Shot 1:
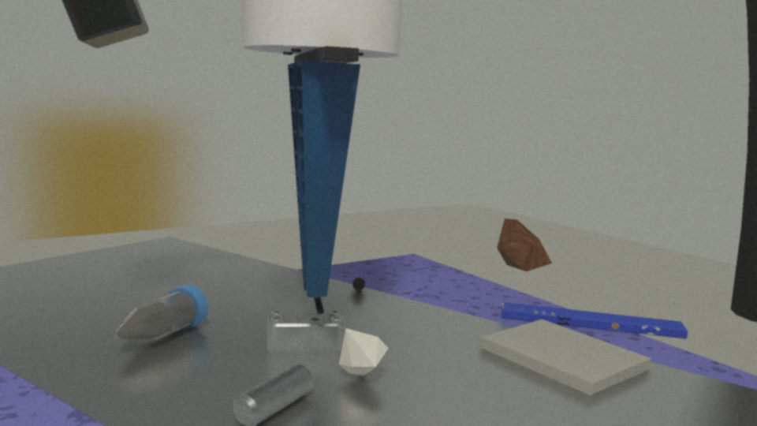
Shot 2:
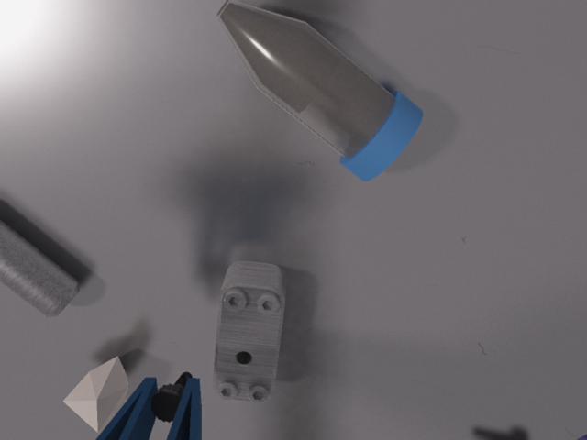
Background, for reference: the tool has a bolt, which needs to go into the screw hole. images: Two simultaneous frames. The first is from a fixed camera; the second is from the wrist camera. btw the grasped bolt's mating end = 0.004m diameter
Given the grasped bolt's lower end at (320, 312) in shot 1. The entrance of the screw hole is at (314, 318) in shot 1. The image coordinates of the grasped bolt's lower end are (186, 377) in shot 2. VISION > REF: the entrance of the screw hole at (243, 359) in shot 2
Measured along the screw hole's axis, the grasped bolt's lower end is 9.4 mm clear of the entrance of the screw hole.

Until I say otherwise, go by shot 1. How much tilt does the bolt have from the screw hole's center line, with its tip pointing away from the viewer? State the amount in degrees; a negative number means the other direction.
6
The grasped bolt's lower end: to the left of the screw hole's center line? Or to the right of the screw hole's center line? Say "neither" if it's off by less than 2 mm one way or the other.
right
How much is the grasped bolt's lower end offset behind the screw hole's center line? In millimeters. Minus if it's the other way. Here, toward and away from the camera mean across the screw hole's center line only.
-16.5
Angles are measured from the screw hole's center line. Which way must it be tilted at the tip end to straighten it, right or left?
left
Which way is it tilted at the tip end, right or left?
right
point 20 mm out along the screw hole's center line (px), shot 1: (315, 285)
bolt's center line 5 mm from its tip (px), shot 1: (319, 304)
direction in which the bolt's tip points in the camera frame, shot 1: [0.18, 0.94, 0.30]
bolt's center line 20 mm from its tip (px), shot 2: (167, 405)
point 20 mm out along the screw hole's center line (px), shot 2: (236, 399)
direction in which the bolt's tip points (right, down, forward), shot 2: [0.07, -0.10, 0.99]
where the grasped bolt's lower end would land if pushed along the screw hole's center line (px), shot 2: (192, 359)
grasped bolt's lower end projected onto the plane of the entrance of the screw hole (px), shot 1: (320, 328)
